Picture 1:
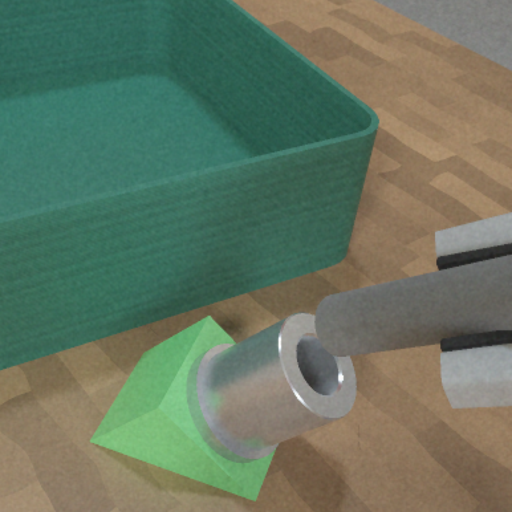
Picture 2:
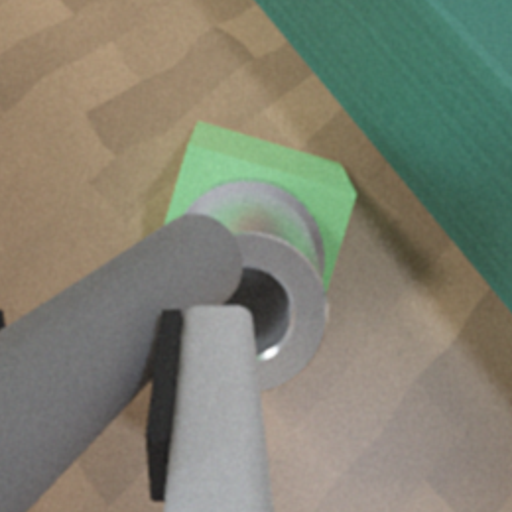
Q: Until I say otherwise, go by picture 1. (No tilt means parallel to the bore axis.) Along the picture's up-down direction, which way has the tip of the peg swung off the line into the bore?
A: Upward
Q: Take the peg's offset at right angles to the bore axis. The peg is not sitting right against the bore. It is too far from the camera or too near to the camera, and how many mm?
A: Too near to the camera, by 15.9 mm.
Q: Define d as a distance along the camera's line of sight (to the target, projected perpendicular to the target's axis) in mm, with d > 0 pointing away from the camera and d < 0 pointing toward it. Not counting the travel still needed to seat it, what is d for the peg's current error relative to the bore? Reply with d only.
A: -15.9
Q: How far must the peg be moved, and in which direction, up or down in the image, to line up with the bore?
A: 6.7 mm down
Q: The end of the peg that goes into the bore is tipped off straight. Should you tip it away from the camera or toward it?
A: toward
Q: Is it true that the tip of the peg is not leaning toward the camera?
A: Yes
